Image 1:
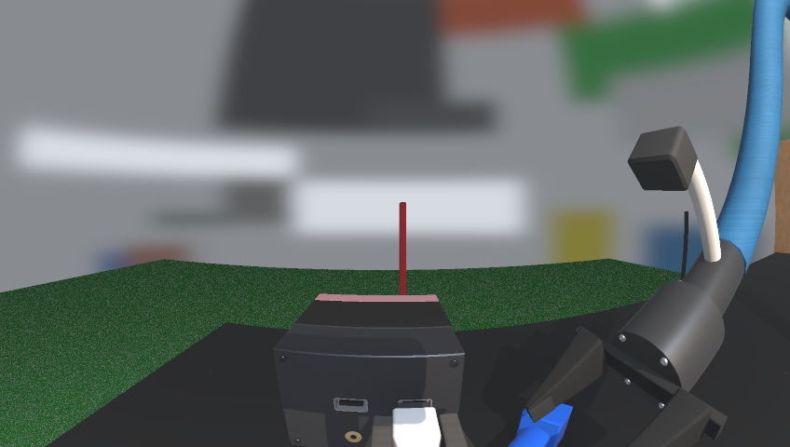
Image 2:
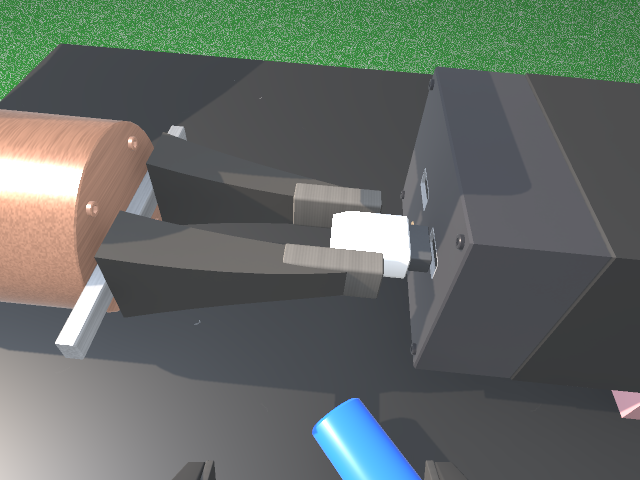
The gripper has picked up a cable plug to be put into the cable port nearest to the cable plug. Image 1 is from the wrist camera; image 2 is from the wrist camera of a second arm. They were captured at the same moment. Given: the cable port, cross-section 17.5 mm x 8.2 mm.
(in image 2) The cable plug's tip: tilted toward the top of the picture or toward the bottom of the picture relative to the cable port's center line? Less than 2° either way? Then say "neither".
neither
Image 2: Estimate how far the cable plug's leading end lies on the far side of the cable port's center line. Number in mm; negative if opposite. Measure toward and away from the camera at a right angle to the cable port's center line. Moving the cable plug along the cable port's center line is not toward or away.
0.5
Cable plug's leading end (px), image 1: (412, 407)
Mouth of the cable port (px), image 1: (414, 406)
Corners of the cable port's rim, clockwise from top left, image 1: (399, 400), (431, 399), (430, 410), (398, 411)
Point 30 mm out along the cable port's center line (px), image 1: (419, 442)
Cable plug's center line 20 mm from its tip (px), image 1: (415, 430)
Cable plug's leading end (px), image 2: (427, 248)
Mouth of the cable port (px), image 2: (432, 252)
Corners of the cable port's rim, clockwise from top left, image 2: (433, 227), (437, 264), (431, 278), (427, 242)
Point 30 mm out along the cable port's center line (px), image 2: (350, 244)
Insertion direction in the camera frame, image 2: [1.00, 0.10, -0.01]
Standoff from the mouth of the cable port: 1.7 mm
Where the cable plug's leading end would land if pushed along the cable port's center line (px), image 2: (432, 249)
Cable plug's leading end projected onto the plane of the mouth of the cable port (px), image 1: (412, 405)
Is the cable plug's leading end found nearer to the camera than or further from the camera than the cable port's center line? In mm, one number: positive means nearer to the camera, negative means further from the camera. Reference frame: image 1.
0.6
